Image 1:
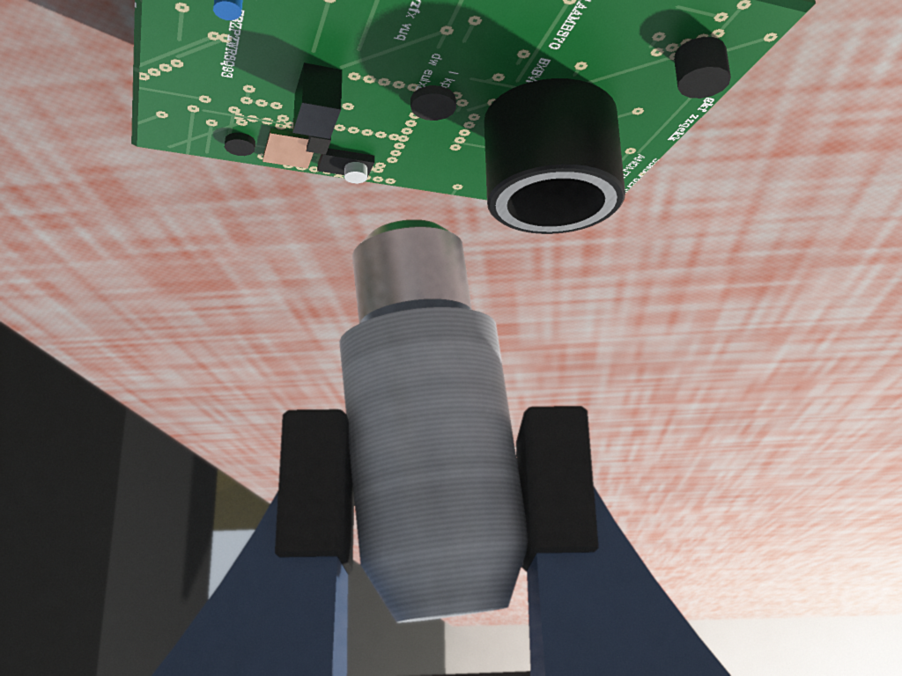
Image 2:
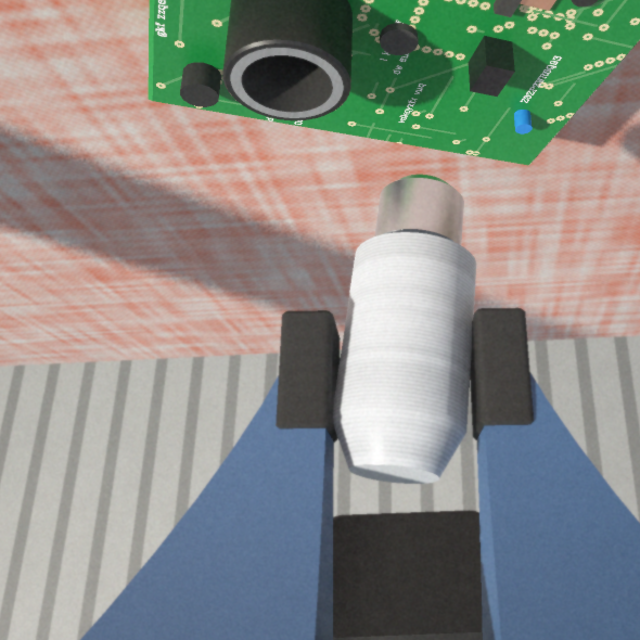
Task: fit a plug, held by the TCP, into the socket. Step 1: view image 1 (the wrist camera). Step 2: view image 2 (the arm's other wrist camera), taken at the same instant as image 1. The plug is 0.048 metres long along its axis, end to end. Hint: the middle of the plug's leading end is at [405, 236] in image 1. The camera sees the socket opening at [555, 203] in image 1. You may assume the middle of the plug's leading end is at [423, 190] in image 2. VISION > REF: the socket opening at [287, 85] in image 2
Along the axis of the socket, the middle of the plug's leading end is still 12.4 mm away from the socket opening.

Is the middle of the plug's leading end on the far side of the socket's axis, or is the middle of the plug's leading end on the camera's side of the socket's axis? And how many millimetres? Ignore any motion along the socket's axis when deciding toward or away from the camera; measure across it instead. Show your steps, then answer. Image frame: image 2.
Image 2: leading end at [423, 190], socket at [287, 85]
Image 1: leading end at [405, 236], socket at [555, 203]
Let g be the gap along the axis, d the offset away from image 2's camera, and s the offset to the right in image 2
s ≈ 23.2 mm
In image 2 it looks 15.4 mm out along the axis: 0.79 g + 0.61 d - 0.07 s = 15.4
In image 1 it looks 2.7 mm out along the axis: 0.87 g - 0.47 d - 0.11 s = 2.7
Solving: g = 12.4 mm, d = 11.8 mm
Final answer: Far side, 11.8 mm
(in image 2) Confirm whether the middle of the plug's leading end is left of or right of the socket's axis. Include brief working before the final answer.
Leading end at [423, 190], socket at [287, 85]
Gap along the axis ≈ 12.4 mm
Pushed straight in, it lands at [421, 131]
Its miss has a component of 134.6 px right
Scale that way ≈ 5.81 px/mm
Offset = 134.6 / 5.81 = 23.2 mm
Final answer: Right
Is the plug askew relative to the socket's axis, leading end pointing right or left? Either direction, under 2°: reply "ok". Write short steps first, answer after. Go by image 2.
Leading end at [423, 190]
30 mm back along its center line: [406, 353]
If it were straight, that would be at [427, 357]
The difference has a component of 21.4 px left
At about 6.39 px/mm, that's 21.4 / 6.39 = 3.3 mm
Its rear end leans asin(3.3 / 30) = 6° that way, so its leading end points right
Final answer: Right
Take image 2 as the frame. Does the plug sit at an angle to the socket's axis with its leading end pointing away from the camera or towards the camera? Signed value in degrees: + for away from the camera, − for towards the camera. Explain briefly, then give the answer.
If it were straight, the plug would be seen about 60° from end-on
It's seen about 58° from end-on
Its rear end leans 60 - 58 = 2° towards the camera, so its leading end points away from the camera
Final answer: 2
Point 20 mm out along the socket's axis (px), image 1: [564, 326]
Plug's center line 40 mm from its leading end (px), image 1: [443, 542]
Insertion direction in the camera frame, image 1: [-0.02, -0.93, 0.36]
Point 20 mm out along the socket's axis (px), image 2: [280, 191]
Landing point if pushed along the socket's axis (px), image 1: [405, 156]
